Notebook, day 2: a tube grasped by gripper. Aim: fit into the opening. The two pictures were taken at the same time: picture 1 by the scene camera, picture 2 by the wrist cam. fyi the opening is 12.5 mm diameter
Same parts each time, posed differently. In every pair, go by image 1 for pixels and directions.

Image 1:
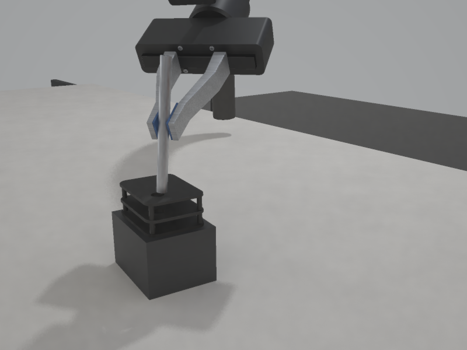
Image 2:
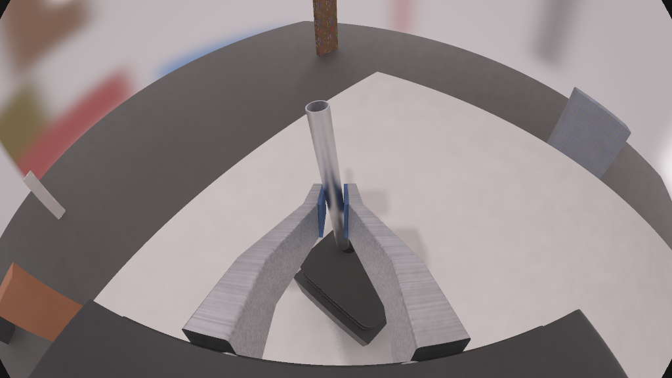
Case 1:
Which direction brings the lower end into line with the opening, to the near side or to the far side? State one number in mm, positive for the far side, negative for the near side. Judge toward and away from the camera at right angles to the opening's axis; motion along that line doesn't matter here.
1.8
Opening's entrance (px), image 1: (157, 194)
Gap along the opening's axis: 3.6 mm

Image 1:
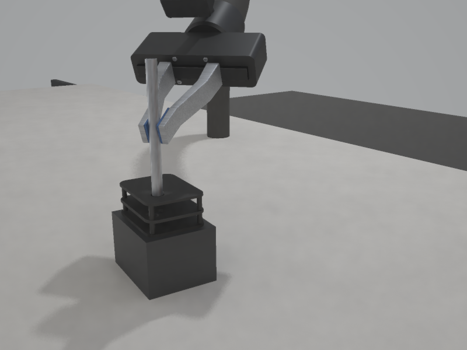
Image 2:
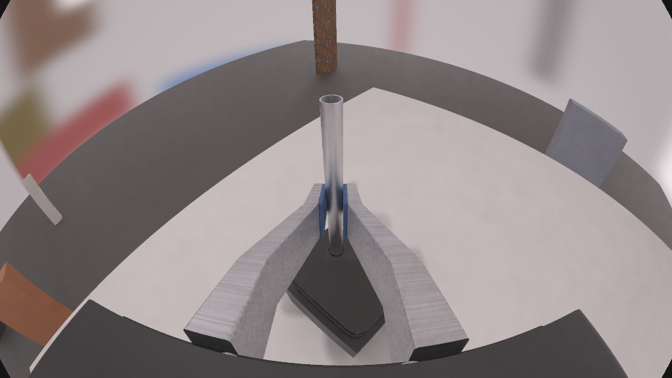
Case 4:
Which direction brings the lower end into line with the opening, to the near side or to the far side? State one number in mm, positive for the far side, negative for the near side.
-0.1
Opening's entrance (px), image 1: (157, 194)
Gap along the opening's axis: 0.2 mm

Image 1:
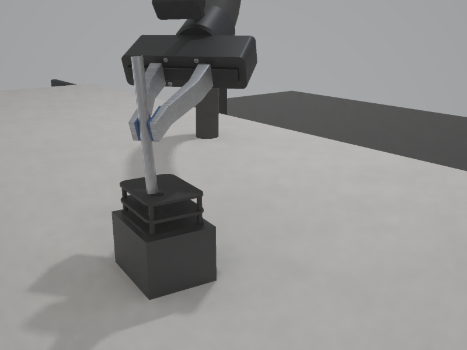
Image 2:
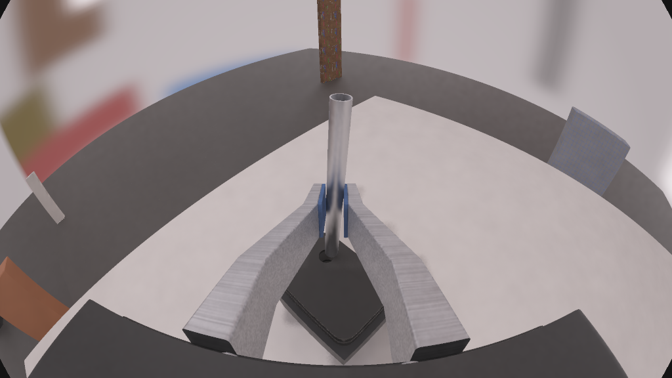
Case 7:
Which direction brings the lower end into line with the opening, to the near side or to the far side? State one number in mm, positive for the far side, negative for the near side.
0.5
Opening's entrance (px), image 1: (157, 194)
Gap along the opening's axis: 2.6 mm
